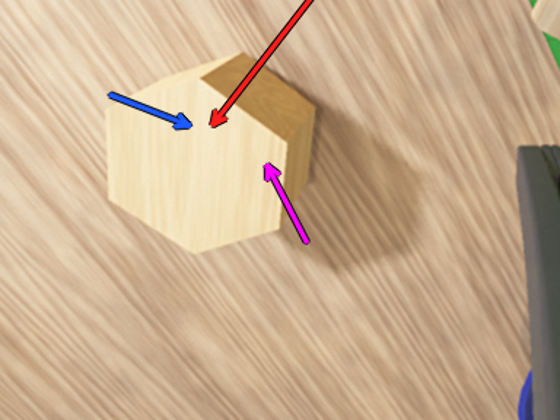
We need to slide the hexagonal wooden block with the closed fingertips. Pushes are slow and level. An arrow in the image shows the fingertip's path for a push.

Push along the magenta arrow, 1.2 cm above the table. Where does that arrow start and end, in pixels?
From (306, 241) to (267, 166)

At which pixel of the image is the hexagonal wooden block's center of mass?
(218, 150)

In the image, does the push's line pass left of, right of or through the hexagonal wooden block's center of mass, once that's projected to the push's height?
Right of it

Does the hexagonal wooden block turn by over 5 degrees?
Yes
